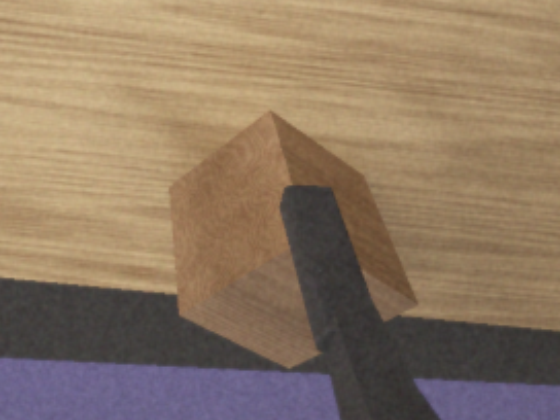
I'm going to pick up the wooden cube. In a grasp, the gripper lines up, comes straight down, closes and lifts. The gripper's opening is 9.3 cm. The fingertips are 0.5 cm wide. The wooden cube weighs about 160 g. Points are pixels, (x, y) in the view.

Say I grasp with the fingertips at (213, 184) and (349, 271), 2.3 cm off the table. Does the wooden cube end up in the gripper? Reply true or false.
true
